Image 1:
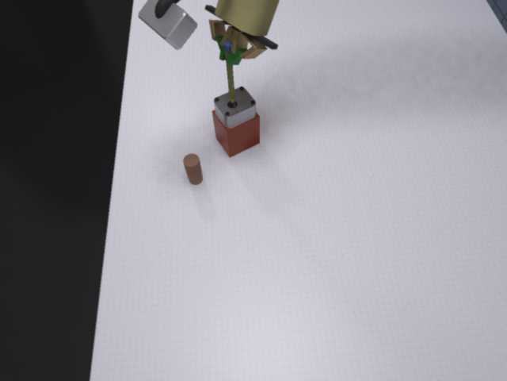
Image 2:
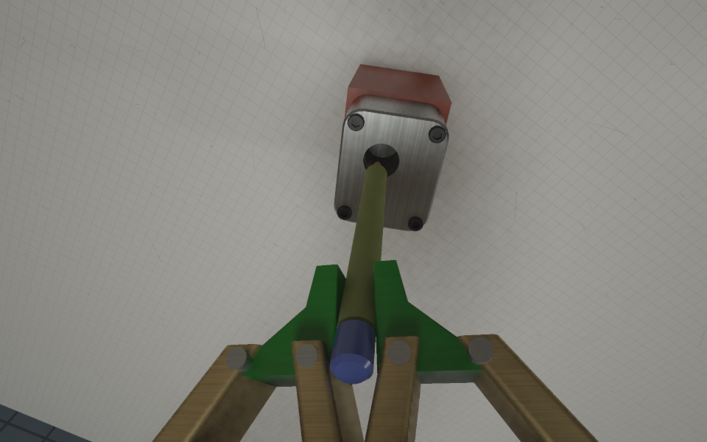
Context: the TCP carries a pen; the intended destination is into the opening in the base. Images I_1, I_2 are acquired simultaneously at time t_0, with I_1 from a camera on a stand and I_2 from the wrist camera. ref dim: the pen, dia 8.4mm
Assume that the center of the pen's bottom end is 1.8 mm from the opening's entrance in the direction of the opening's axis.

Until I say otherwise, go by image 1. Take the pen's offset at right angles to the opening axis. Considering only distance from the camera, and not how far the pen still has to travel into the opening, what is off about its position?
It is too close to the camera
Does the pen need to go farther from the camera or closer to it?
Farther from the camera, by 1.3 mm.
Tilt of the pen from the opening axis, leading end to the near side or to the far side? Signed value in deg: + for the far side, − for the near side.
0.0
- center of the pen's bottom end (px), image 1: [232, 104]
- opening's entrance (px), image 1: [232, 104]
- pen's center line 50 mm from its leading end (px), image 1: [230, 78]
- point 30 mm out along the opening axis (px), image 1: [231, 89]
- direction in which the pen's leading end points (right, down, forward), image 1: [0.01, 0.51, 0.86]
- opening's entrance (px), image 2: [381, 161]
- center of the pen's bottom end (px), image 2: [377, 161]
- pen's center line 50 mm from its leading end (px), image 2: [370, 221]
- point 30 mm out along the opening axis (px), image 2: [377, 192]
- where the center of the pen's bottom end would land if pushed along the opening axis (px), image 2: [378, 160]
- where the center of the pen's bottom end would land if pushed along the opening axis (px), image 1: [232, 105]
